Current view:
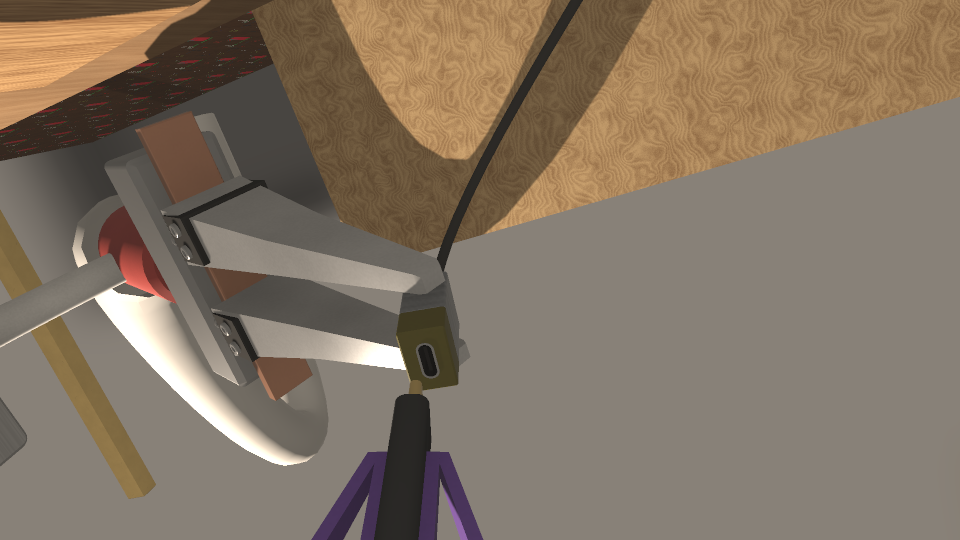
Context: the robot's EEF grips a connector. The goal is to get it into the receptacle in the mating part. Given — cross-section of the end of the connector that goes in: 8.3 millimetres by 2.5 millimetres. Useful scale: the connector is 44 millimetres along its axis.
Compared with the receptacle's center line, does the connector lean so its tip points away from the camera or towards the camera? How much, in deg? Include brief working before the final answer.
Tip at [416, 394]
30 mm back along its center line: [401, 523]
If it were straight, that would be at [404, 517]
The difference has a component of 7.2 px away from the camera
At about 4.14 px/mm, that's 7.2 / 4.14 = 1.7 mm
Its back end leans asin(1.7 / 30) = 3° that way, so its tip points towards the camera
Final answer: 3 degrees towards
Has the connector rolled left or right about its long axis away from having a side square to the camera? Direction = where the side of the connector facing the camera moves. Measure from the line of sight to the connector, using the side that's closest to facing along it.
left
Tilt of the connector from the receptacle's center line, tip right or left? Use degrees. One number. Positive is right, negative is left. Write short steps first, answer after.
Tip at [416, 394]
30 mm back along its center line: [401, 523]
If it were straight, that would be at [404, 517]
The difference has a component of 2.2 px left
At about 6.15 px/mm, that's 2.2 / 6.15 = 0.4 mm
Its back end leans asin(0.4 / 30) = 1° that way, so its tip points right
Final answer: 1
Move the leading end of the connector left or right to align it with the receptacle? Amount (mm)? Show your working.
Tip at [416, 394], receptacle at [427, 360]
Gap along the axis ≈ 10.6 mm
Pushed straight in, it lands at [419, 361]
Its miss has a component of 7.8 px left
Scale that way ≈ 4.59 px/mm
Offset = 7.8 / 4.59 = 1.7 mm
Final answer: 1.7 mm right
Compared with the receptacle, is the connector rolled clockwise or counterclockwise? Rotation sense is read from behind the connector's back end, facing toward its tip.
clockwise
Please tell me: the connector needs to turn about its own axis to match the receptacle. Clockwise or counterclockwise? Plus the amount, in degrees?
10 degrees counterclockwise
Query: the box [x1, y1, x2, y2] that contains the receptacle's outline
[418, 344, 437, 376]
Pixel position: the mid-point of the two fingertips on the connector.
[409, 459]
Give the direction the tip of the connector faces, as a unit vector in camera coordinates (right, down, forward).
[0.00, -0.54, 0.84]
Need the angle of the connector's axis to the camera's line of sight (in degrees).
44
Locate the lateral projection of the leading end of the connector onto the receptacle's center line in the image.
[425, 393]
